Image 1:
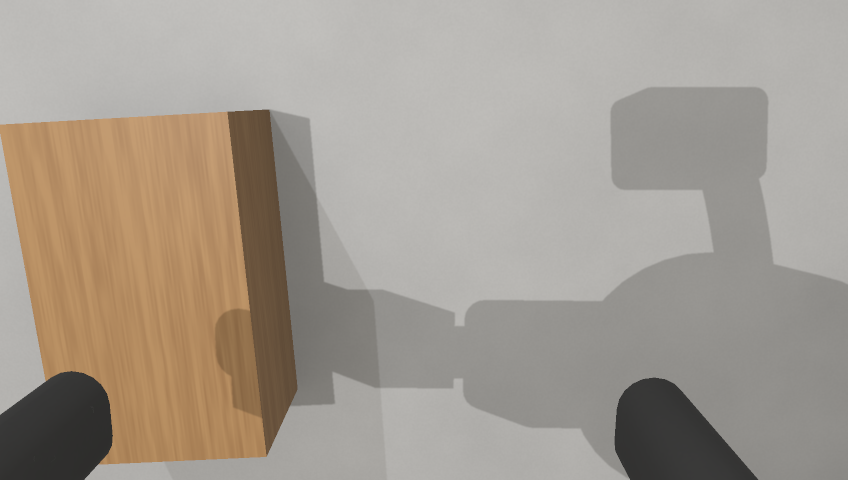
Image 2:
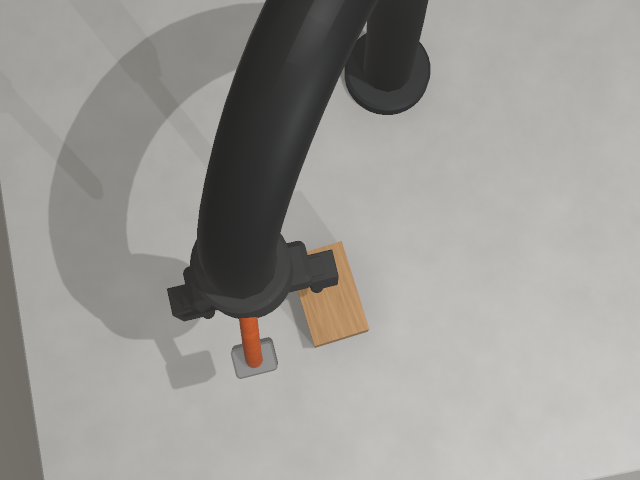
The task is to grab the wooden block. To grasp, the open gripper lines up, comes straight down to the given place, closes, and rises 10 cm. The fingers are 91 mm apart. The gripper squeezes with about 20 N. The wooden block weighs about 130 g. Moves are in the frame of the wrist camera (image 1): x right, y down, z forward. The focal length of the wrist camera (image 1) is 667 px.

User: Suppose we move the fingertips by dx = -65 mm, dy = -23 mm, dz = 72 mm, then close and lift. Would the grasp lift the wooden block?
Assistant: Yes.

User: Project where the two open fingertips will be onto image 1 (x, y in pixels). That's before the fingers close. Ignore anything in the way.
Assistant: (7, 270) and (319, 273)

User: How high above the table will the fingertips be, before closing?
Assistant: 19 mm
